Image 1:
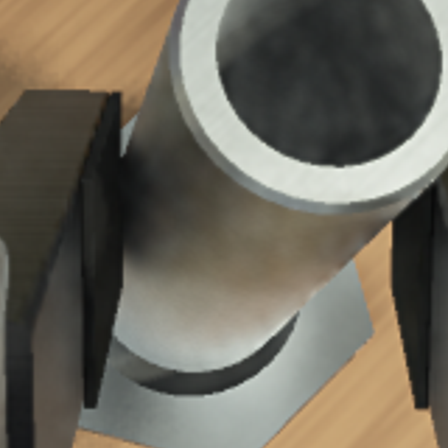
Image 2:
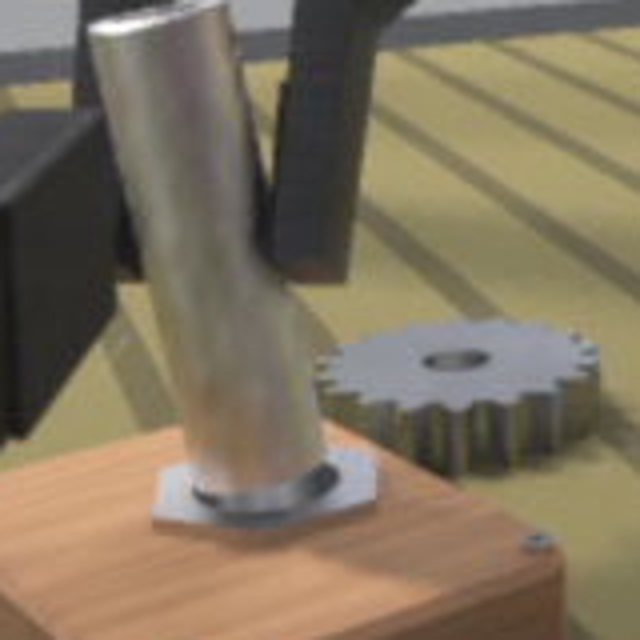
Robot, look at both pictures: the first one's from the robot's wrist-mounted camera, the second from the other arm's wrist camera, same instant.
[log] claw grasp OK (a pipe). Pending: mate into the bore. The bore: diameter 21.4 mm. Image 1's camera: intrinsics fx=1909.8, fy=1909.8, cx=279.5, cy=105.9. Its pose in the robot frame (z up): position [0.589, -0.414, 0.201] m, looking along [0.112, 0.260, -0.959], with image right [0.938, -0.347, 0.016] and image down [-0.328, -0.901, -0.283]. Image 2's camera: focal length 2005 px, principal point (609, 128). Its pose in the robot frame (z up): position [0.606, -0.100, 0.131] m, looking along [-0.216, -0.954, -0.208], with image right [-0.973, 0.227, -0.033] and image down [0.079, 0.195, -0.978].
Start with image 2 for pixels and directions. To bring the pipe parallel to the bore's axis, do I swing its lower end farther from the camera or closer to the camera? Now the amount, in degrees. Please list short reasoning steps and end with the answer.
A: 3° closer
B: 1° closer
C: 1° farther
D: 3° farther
If it were straight, the pipe would be seen about 69° from end-on
It's seen about 72° from end-on
Its upper end leans 72 - 69 = 3° farther from the camera, so its lower end points closer to the camera
So: D
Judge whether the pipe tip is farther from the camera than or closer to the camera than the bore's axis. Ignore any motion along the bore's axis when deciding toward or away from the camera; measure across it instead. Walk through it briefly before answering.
Lower end at (261, 467), bore at (266, 482)
Gap along the axis ≈ 2.7 mm
Pushed straight in, it lands at (262, 485)
Its miss has a component of 2.0 px closer to the camera
Scale that way ≈ 2.55 px/mm
Offset = 2.0 / 2.55 = 0.8 mm
So: Closer
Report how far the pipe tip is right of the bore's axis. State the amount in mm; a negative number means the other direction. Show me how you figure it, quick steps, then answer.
Lower end at (261, 467), bore at (266, 482)
Gap along the axis ≈ 2.7 mm
Pushed straight in, it lands at (262, 485)
Its miss has a component of 4.1 px left
Scale that way ≈ 7.03 px/mm
Offset = 4.1 / 7.03 = 0.6 mm
So: -0.6
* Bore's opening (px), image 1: (190, 283)
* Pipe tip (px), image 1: (193, 268)
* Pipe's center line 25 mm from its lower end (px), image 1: (231, 209)
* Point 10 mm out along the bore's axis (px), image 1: (187, 262)
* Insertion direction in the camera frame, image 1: [-0.02, 0.28, 0.96]
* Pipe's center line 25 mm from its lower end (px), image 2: (223, 302)
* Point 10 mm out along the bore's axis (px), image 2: (262, 417)
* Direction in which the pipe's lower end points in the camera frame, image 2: [0.18, 0.97, 0.18]
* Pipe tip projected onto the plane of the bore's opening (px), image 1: (193, 274)
